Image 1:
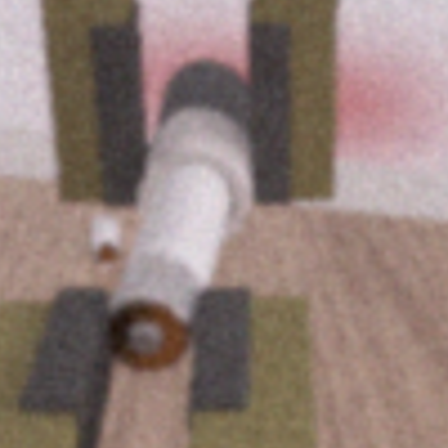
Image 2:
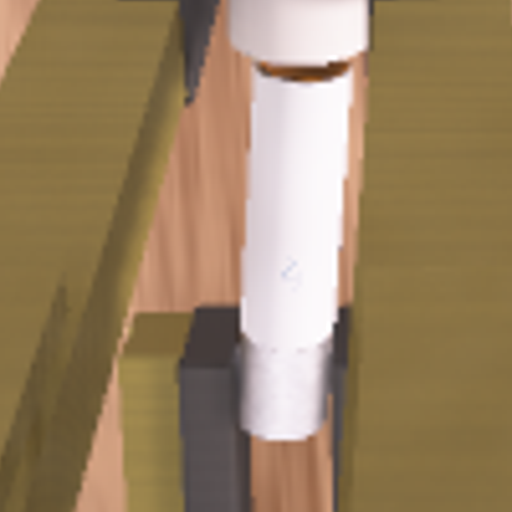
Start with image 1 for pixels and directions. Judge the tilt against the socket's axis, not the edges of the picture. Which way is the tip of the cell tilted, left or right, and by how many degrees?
Right, 5 degrees
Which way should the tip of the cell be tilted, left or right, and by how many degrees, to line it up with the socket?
Left, 5 degrees
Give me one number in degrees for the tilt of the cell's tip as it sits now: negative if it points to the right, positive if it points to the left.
-5°
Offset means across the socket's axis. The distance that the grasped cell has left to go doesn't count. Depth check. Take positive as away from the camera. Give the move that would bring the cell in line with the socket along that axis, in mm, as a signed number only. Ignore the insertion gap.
+1
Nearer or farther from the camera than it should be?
nearer
